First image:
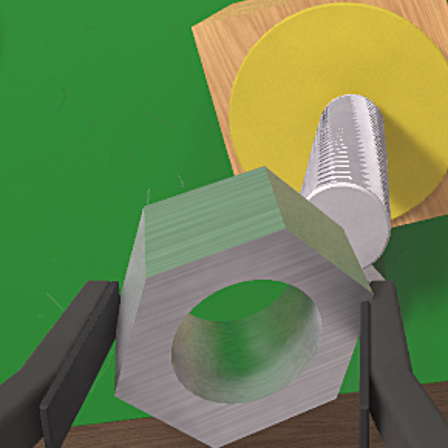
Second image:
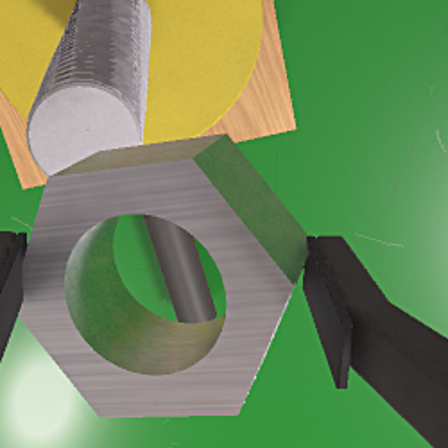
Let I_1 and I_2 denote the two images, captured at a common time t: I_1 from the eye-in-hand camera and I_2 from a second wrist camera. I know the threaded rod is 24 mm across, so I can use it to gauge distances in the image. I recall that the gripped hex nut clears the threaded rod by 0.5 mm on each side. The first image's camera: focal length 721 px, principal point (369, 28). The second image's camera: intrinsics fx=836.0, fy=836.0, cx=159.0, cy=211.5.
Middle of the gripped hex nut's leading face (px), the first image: (233, 267)
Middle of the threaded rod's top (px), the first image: (341, 229)
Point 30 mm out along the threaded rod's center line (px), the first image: (336, 293)
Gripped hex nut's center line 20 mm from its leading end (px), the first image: (248, 341)
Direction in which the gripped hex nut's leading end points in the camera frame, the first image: [-0.30, -0.32, 0.90]
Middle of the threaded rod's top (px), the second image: (83, 138)
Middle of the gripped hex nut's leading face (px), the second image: (182, 253)
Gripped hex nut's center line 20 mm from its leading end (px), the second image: (143, 295)
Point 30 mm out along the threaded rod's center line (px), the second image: (66, 206)
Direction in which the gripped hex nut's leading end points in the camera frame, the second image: [0.31, -0.26, 0.92]
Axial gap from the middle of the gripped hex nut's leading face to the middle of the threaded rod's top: 33 mm
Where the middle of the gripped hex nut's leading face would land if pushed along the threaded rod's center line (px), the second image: (180, 171)
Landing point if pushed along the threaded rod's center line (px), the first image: (259, 201)

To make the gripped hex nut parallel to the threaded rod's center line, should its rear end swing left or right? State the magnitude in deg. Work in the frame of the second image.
Right, 18 deg

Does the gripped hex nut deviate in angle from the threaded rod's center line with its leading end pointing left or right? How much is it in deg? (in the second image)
Right, 18 deg

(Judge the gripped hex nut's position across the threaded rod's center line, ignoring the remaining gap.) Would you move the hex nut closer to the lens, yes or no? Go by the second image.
Yes

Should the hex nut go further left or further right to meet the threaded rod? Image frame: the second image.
left

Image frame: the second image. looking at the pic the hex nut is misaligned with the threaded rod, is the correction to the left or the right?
to the left

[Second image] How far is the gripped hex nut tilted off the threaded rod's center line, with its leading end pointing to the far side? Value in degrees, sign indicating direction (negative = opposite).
10
